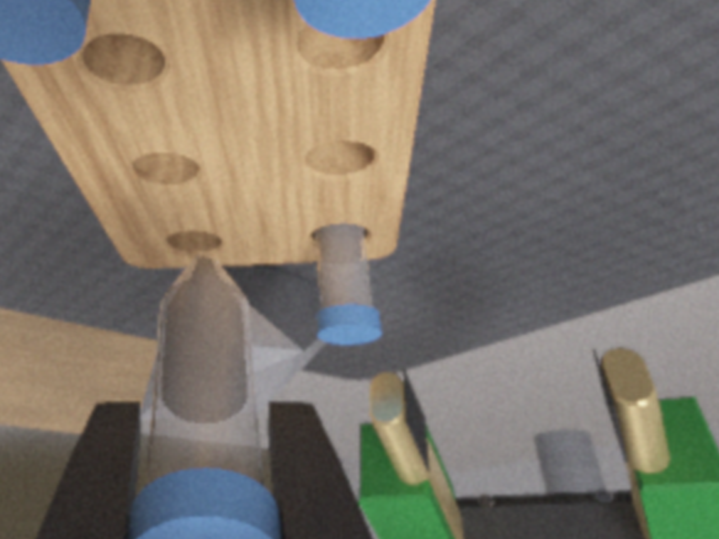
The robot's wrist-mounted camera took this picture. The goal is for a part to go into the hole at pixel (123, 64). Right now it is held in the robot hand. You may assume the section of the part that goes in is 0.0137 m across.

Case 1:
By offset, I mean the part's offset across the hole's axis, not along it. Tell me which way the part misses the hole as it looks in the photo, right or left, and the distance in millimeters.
Right, 17.1 millimeters
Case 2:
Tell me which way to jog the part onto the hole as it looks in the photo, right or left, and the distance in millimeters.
Left, 17.1 millimeters
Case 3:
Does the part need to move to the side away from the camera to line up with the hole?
No
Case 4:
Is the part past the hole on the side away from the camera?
Yes
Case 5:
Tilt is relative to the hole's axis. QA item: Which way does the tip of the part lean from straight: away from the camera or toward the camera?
The tip leans 27.9° away from the camera.
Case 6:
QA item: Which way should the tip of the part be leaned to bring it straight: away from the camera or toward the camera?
The tip should be leaned 27.9° toward the camera.
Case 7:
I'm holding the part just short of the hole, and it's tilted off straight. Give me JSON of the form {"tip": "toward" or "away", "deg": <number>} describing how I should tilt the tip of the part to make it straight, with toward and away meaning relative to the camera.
{"tip": "toward", "deg": 27.9}
